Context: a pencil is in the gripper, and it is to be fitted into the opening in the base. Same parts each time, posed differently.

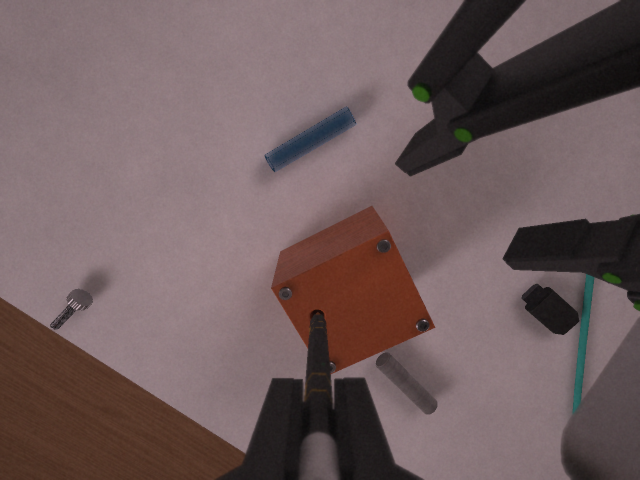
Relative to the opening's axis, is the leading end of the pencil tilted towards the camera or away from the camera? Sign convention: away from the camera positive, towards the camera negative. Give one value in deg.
15
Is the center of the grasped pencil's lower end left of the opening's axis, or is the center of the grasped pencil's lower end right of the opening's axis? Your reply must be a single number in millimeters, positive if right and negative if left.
0.4
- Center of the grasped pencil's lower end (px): (318, 312)

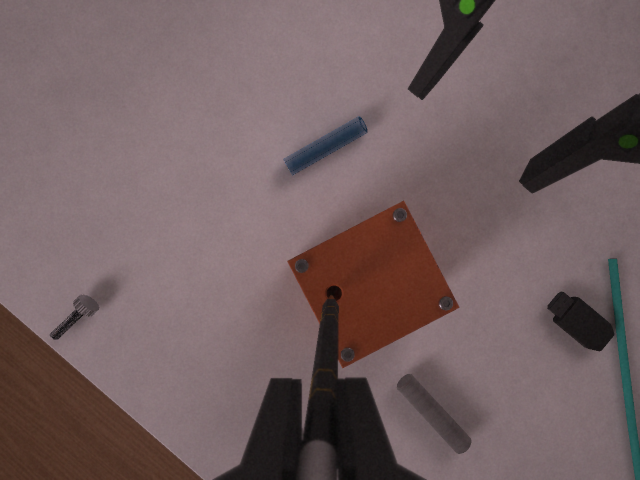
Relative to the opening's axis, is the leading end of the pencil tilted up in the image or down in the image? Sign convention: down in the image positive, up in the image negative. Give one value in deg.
-8
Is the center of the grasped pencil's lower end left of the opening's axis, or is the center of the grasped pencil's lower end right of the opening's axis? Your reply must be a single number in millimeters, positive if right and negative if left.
-1.4
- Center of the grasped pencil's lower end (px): (331, 295)

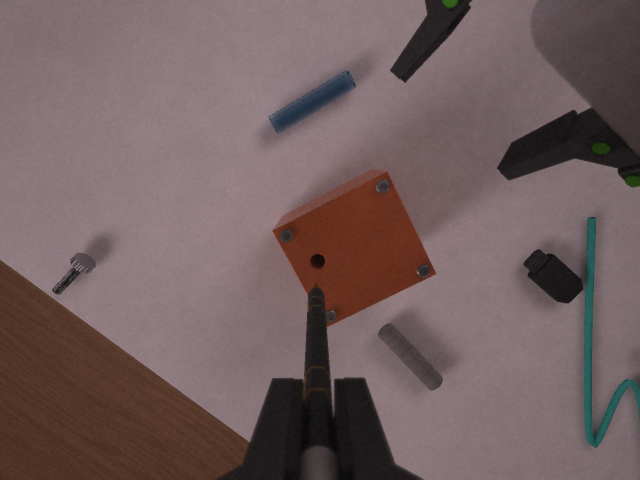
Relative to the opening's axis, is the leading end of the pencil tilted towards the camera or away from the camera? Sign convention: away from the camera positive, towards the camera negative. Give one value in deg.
1
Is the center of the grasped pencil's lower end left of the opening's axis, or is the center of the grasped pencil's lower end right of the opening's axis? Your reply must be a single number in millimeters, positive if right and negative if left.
-0.8
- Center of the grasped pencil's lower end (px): (316, 283)

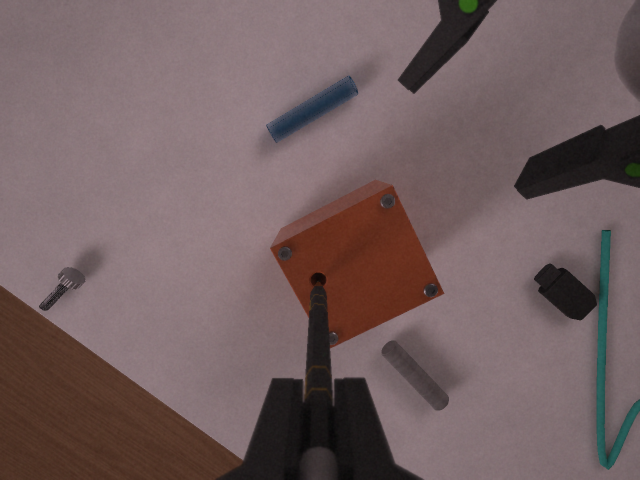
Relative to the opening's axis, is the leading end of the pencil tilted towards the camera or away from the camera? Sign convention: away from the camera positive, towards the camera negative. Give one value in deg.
0
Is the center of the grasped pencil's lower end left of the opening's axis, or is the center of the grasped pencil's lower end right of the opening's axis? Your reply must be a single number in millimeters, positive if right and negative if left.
0.0
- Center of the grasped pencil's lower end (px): (318, 281)

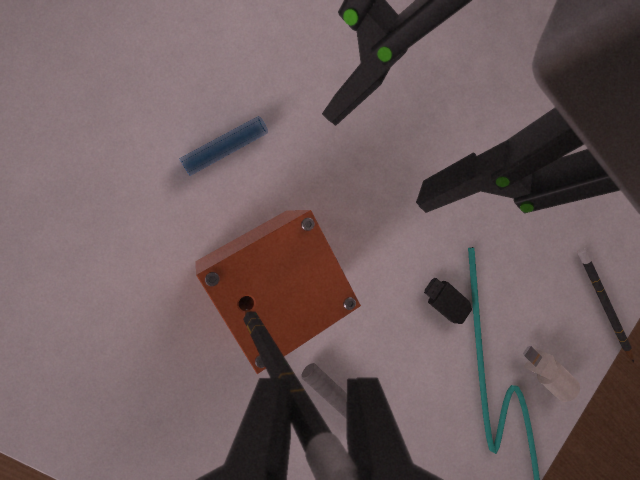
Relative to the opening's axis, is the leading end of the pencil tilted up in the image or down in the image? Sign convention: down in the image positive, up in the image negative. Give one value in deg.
0
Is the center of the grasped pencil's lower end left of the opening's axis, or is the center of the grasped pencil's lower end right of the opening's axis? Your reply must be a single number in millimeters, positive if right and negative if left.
-1.2
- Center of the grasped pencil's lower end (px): (246, 309)

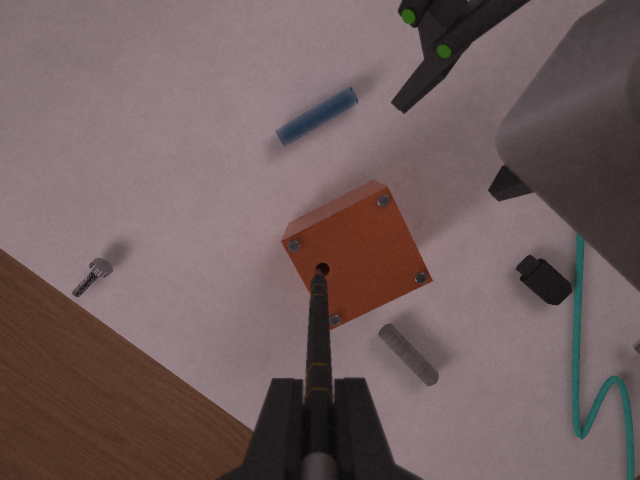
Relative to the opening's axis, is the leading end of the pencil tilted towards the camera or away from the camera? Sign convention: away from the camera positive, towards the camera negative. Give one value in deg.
-2
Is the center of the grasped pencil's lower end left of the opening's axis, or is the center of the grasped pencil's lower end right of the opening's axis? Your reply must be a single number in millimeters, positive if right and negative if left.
-2.1
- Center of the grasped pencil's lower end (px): (318, 268)

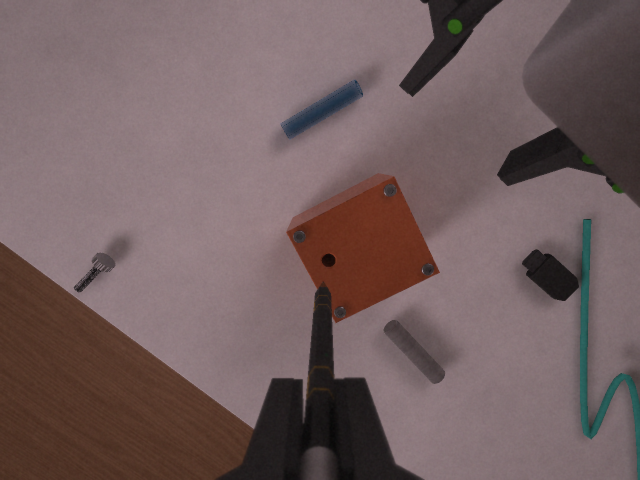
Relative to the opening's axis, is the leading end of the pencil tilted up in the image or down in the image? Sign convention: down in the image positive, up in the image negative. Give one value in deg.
0
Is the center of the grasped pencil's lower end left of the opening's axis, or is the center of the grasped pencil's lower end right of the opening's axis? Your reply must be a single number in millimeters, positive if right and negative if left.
-3.3
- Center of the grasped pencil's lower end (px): (323, 282)

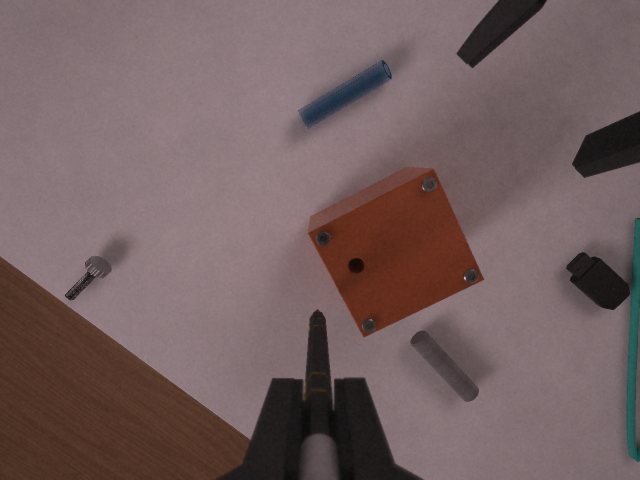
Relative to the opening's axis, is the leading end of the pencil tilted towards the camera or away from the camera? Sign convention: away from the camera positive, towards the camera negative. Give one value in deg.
8
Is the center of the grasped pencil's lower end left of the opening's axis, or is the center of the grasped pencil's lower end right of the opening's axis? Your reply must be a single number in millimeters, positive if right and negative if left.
-21.8
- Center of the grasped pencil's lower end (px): (317, 309)
